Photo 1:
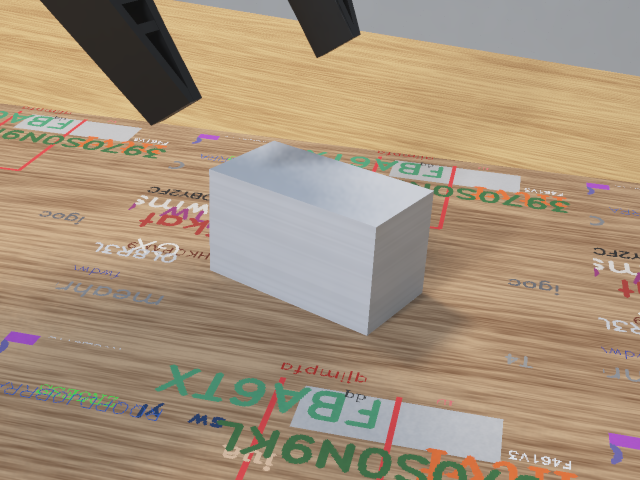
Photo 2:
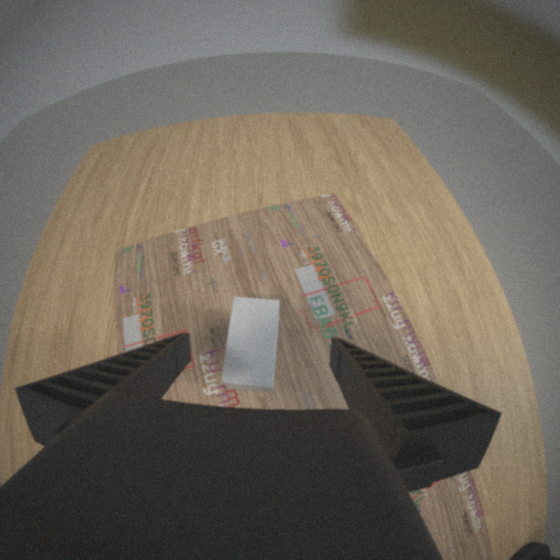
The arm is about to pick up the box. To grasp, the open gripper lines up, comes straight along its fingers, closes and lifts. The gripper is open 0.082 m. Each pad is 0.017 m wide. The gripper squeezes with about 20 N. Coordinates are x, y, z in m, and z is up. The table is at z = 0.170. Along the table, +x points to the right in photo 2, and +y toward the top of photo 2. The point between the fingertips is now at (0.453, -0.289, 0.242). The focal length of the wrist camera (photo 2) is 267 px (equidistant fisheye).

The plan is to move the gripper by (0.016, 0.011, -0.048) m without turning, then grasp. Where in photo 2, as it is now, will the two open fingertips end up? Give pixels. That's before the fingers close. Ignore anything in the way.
(230, 351) and (338, 353)

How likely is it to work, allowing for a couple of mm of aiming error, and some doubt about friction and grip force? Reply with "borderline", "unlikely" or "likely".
borderline

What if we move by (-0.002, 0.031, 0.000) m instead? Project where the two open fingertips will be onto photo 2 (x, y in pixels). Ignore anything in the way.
(193, 299) and (322, 303)

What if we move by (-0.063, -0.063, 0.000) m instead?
(92, 432) and (216, 459)
